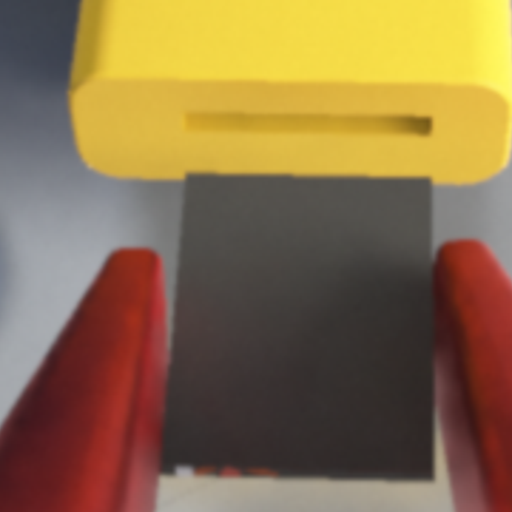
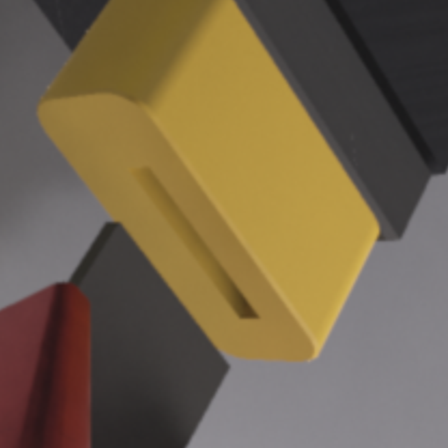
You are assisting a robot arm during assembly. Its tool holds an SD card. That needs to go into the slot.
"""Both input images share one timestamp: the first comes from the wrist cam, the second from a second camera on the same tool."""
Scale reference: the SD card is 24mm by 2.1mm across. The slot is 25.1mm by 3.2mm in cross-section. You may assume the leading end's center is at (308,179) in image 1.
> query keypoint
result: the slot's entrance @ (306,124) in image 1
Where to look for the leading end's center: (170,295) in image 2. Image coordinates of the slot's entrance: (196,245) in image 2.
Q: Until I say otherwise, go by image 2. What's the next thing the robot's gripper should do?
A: It's lined up and straight, so push it straight in.
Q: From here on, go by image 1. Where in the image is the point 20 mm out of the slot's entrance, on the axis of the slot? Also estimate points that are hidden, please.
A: (300,290)
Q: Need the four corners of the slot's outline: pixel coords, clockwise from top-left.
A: (181,111), (432,116), (431,136), (183,131)
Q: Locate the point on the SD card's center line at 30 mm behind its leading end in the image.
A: (298,454)
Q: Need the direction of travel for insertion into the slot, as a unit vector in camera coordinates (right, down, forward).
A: [0.04, -0.80, 0.60]
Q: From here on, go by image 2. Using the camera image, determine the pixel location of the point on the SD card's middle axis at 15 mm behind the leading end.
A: (106,403)
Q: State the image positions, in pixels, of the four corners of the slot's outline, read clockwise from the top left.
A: (127,168), (149,166), (260,318), (239,318)
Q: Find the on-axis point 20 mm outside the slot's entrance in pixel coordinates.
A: (114,386)
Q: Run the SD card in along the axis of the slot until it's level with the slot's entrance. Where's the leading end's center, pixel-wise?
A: (198,248)
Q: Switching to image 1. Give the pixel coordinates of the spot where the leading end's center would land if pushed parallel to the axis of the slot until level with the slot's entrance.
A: (310,123)
